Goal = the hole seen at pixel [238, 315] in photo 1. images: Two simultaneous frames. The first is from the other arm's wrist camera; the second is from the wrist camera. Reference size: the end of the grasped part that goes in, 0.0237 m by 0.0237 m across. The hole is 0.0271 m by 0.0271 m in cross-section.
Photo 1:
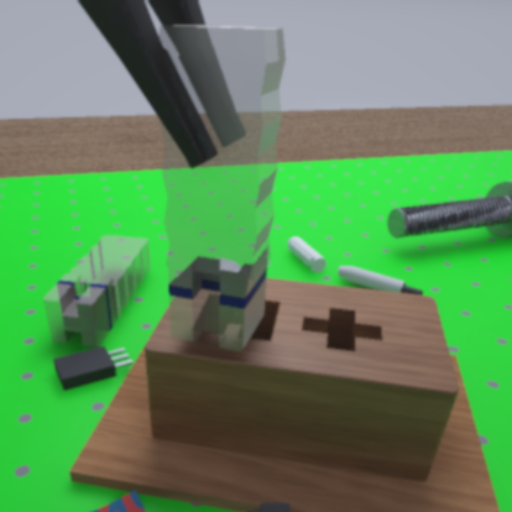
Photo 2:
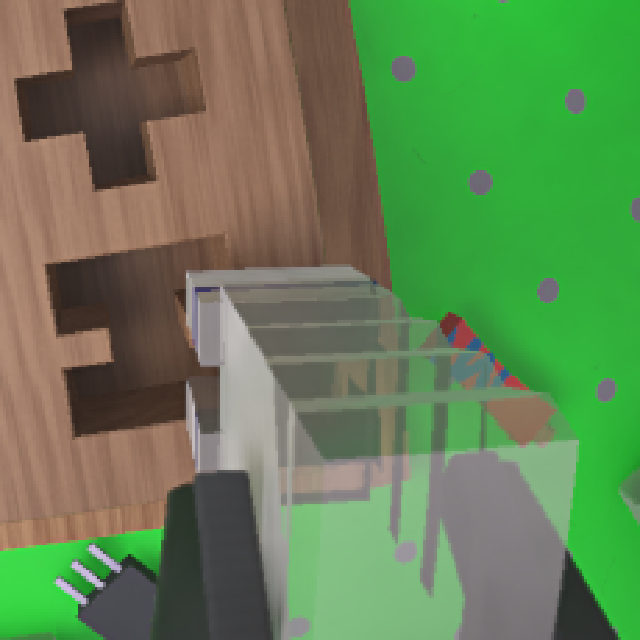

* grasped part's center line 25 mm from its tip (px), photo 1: (220, 255)
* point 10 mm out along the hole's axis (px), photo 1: (238, 290)
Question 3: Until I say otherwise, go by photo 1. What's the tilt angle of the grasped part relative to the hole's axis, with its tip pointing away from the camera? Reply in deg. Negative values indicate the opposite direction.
-2
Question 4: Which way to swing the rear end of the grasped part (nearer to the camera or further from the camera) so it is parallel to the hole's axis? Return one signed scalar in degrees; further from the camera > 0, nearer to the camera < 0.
-2
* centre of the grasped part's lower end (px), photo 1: (219, 327)
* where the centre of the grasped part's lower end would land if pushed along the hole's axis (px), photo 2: (262, 340)
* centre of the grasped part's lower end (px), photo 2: (267, 347)
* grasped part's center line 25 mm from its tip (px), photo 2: (296, 393)
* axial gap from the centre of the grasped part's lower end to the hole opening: 4.7 mm
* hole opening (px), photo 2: (150, 338)
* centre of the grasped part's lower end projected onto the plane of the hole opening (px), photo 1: (218, 339)
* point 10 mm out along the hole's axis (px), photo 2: (154, 353)
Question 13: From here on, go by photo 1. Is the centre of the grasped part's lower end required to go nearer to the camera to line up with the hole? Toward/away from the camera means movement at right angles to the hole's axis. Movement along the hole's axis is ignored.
no
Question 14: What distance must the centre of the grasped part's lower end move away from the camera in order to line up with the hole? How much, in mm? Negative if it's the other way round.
+15.9
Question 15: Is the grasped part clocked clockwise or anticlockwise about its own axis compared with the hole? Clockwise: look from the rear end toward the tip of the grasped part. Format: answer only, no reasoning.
clockwise
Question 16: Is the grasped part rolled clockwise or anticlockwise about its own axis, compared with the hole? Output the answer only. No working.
clockwise
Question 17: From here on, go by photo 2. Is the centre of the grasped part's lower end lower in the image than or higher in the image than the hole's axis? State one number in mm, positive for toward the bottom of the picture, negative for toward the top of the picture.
+0.4
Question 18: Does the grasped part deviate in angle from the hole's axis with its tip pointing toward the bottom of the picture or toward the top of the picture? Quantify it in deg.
1° up
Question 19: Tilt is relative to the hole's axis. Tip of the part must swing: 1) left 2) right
1
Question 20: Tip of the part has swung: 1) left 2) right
2
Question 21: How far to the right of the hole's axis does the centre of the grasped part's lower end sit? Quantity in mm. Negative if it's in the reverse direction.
+17.1
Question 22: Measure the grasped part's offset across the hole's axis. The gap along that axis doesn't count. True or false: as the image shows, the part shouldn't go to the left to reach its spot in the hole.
False
